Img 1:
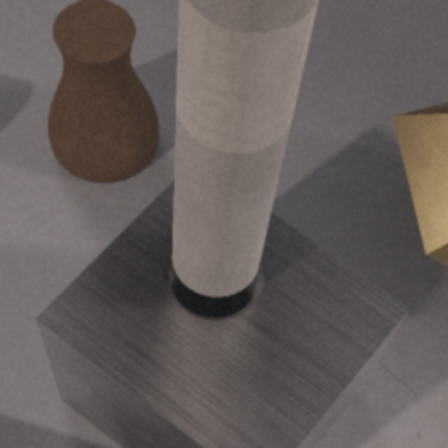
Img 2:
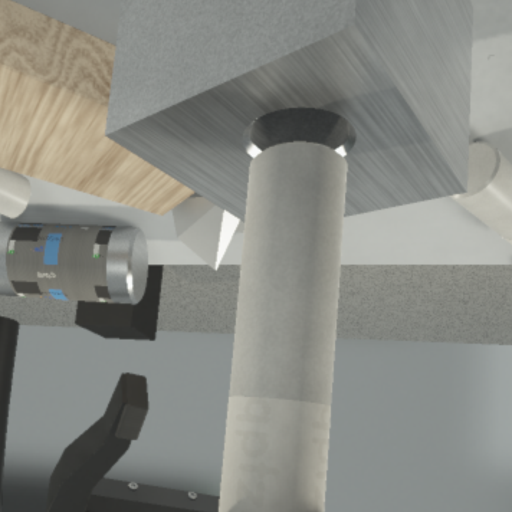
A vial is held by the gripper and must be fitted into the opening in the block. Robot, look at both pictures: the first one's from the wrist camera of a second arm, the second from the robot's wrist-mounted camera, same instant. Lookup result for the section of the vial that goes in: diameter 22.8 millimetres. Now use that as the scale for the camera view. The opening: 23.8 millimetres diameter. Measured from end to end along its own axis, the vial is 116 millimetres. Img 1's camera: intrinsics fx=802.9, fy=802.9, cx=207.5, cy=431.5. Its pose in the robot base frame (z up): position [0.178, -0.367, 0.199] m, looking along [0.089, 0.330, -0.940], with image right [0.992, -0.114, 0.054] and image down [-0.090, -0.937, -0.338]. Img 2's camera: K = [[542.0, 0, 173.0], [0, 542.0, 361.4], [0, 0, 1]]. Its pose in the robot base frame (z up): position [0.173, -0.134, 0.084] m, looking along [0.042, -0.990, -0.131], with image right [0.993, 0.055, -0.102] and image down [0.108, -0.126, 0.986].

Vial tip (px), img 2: (297, 164)
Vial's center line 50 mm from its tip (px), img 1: (231, 129)
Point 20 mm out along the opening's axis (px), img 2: (292, 219)
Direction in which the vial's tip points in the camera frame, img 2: [0.10, -0.99, 0.12]
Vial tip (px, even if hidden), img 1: (215, 259)
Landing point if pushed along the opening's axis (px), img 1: (214, 272)
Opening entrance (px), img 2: (298, 140)
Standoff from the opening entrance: 6 mm
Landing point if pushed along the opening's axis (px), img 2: (299, 139)
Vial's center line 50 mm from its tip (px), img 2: (281, 370)

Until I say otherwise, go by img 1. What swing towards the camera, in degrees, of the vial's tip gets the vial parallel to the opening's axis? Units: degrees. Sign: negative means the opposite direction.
+1

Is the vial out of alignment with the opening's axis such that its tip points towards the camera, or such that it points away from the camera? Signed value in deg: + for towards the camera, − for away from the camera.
-1
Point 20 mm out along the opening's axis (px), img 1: (218, 233)

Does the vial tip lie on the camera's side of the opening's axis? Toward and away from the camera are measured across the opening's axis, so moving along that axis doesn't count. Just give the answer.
No

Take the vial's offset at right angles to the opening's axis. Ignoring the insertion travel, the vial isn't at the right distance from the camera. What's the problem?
It's too far from the camera.
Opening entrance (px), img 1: (213, 275)
